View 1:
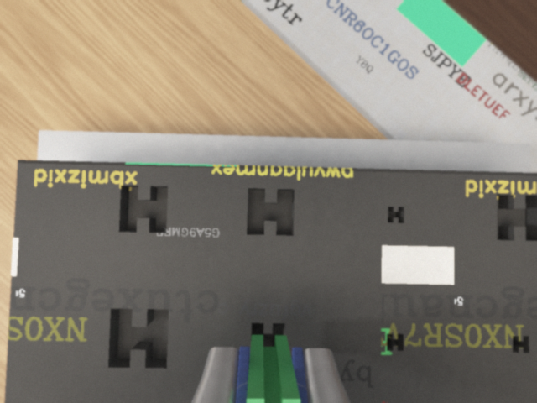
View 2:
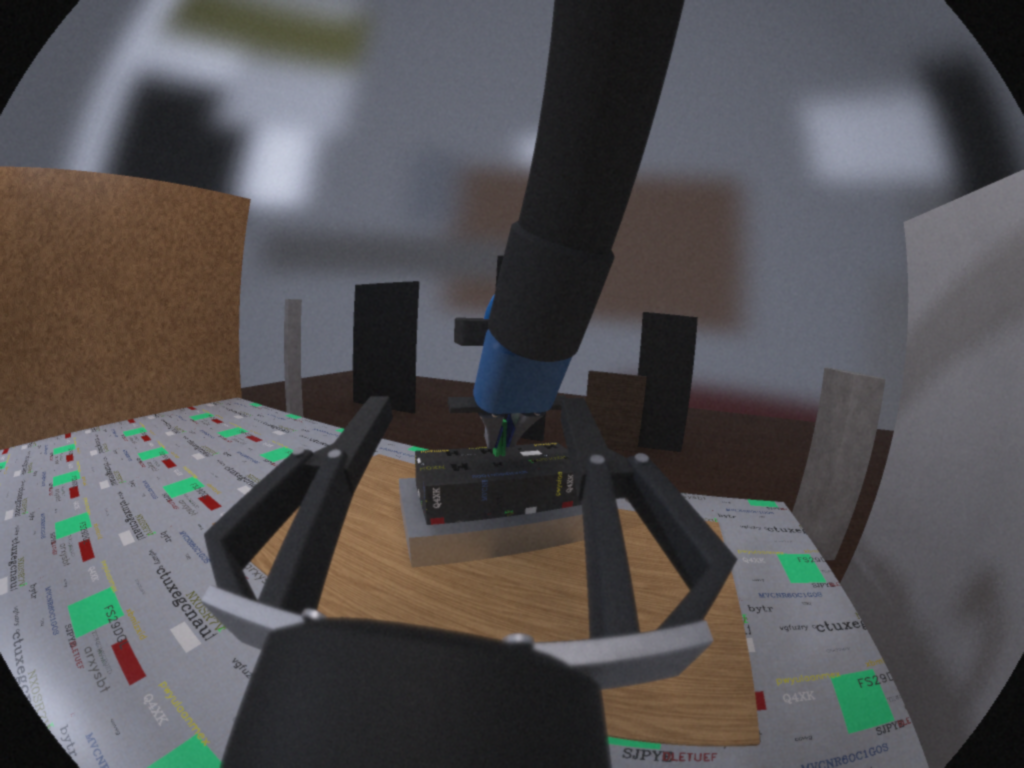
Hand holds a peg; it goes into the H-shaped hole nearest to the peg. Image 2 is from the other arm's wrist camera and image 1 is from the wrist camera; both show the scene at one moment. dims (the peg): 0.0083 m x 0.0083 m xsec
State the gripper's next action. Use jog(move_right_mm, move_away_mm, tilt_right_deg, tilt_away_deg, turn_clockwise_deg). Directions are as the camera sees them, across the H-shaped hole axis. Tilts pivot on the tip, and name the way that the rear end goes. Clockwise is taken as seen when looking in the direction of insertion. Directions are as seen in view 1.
jog(0.0, 0.0, 0, 0, 0)
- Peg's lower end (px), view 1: (268, 352)
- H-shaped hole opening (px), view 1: (267, 340)
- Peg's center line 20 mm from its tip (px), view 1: (270, 393)
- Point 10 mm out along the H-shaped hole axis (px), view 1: (268, 354)
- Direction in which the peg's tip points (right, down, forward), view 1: [-0.02, 0.04, 1.00]
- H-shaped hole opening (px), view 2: (498, 464)
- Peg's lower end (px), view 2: (499, 454)
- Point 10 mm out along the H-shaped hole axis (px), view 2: (499, 453)
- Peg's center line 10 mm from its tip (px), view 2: (499, 443)
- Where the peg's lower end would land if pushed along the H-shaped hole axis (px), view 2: (498, 464)
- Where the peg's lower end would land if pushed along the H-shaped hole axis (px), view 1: (267, 340)
